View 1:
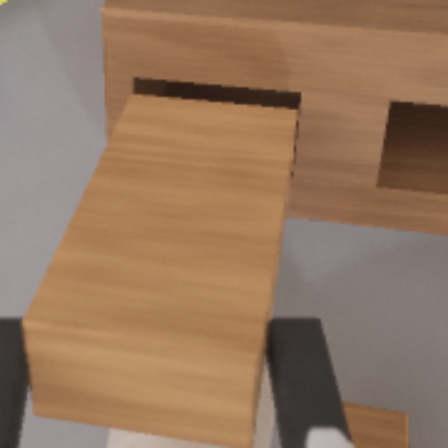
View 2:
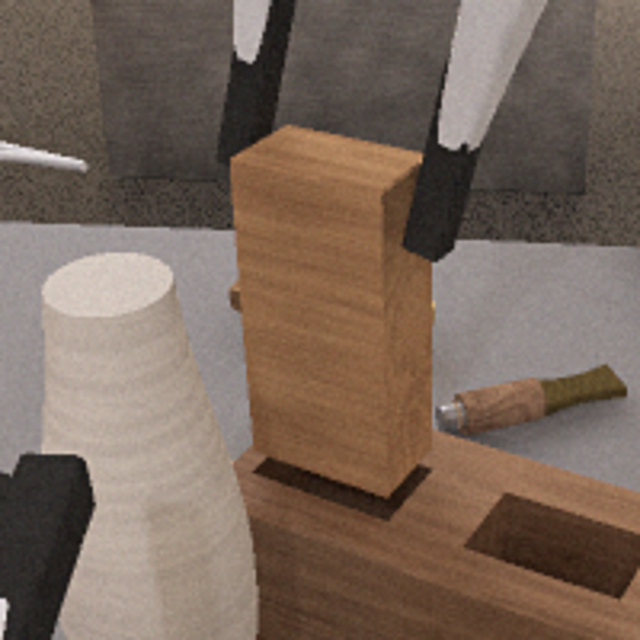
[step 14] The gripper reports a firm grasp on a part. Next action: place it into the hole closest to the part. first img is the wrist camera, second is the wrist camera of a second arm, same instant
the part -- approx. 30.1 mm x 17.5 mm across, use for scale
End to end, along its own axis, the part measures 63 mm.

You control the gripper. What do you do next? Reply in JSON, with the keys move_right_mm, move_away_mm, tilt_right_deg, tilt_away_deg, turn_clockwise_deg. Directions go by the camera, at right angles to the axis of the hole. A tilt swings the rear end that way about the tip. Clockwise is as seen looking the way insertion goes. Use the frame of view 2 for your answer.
{"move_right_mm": -0.2, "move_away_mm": 0.3, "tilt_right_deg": 0, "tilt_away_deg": 0, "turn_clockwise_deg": 0}
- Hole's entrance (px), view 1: [214, 128]
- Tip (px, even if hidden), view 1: [211, 142]
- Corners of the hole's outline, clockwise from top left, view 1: [133, 77], [301, 92], [292, 178], [134, 161]
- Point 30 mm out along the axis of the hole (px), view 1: [186, 220]
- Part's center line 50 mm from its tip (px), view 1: [158, 324]
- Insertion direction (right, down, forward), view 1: [0.21, -0.56, 0.81]
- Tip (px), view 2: [342, 451]
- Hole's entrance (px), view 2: [342, 471]
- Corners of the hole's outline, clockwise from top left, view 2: [251, 472], [301, 425], [433, 468], [387, 521]
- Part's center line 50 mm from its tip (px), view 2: [332, 221]
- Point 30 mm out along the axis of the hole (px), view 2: [336, 342]
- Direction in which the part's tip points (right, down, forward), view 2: [-0.01, 0.87, 0.49]
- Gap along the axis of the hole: 4.9 mm
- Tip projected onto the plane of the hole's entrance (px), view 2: [343, 471]
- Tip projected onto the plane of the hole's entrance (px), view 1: [215, 129]
